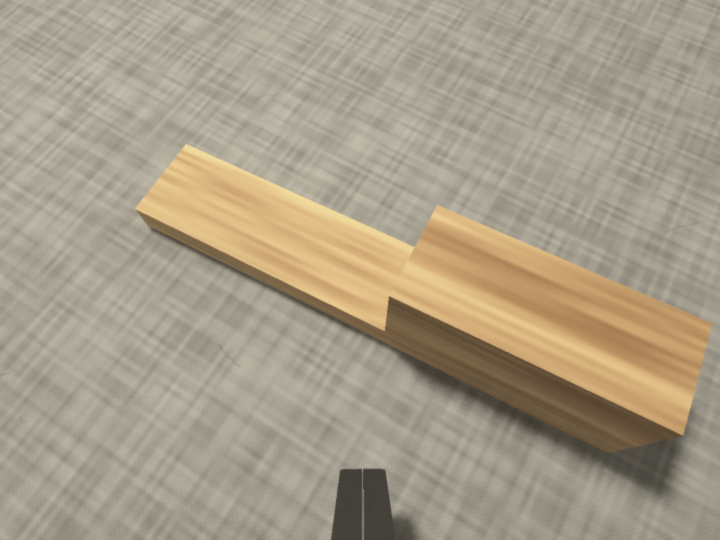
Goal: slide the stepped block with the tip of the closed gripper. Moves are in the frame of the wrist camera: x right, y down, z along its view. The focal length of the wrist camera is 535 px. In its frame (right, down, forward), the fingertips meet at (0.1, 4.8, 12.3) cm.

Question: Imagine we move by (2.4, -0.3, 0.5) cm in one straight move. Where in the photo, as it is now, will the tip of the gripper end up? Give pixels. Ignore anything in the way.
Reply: (460, 458)

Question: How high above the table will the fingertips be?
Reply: 2.3 cm

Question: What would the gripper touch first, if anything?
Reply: Nothing
